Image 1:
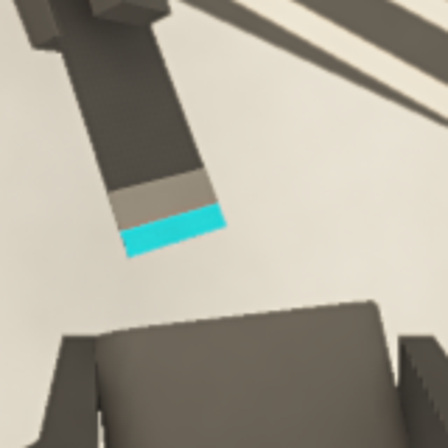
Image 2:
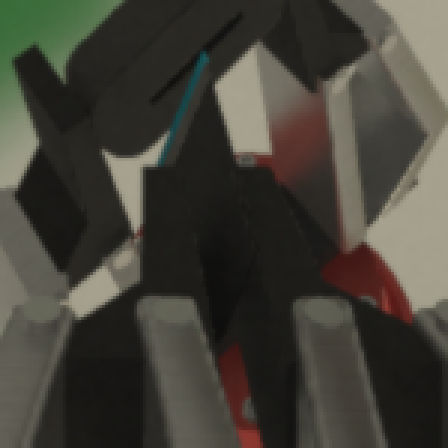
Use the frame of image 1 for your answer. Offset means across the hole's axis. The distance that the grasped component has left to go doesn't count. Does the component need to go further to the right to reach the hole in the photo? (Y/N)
Y
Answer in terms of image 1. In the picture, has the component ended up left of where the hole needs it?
Yes
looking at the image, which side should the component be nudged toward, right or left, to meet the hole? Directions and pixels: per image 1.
right
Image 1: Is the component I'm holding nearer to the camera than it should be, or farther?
It's nearer than it should be.
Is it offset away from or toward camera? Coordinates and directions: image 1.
Toward
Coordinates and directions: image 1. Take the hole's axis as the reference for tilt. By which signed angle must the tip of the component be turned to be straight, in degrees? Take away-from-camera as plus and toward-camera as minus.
-3°
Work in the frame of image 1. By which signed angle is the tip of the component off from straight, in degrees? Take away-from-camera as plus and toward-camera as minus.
+3°
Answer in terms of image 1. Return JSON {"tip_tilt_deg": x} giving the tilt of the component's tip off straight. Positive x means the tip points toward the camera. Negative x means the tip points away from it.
{"tip_tilt_deg": -3}
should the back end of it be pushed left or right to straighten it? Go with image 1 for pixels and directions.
right
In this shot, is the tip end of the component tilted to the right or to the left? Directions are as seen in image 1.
It's tilted to the right.
